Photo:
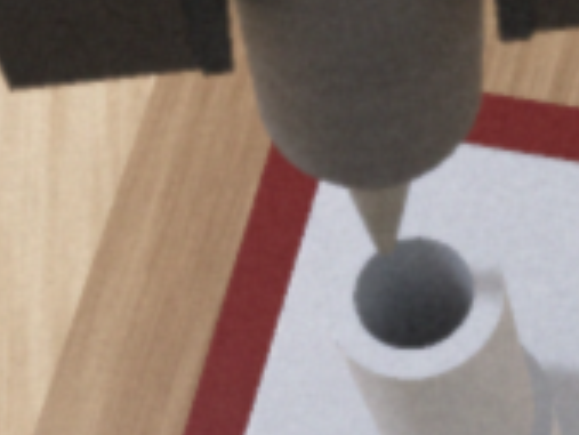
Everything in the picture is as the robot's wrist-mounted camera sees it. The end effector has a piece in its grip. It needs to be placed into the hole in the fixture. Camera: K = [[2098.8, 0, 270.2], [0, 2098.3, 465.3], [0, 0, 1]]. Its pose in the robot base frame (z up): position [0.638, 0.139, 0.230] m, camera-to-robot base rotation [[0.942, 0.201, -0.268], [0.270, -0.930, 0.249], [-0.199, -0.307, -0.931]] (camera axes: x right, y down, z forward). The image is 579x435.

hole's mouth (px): (413, 293)
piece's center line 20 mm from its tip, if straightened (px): (347, 143)
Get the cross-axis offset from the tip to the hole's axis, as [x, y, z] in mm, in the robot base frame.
[1.8, -1.0, 0.0]
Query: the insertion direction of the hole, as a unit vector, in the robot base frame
[0.00, 0.00, -1.00]
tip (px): (385, 245)
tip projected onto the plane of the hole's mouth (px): (397, 279)
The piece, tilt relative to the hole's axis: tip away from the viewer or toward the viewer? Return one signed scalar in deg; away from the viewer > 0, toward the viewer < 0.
5
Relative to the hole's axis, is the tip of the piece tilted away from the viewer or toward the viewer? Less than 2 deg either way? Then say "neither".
away
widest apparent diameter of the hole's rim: 122 px
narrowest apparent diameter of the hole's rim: 111 px
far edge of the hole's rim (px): (394, 241)
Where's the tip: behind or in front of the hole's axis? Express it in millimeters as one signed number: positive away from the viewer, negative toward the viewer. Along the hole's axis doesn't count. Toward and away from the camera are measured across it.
1.8
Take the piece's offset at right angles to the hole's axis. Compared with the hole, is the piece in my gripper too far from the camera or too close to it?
It's too far from the camera.
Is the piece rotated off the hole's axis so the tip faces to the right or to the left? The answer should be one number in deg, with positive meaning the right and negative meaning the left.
-5
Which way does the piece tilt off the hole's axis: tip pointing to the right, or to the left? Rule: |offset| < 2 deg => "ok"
left
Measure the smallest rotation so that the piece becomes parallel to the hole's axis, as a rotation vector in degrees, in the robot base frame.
[-2, -7, 0]
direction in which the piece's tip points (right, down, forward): [0.09, 0.25, 0.96]
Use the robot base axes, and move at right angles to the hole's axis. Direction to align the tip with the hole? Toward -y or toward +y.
-y
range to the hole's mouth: 19.3 cm
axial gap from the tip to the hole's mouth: 7.8 mm
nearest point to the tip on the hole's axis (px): (401, 259)
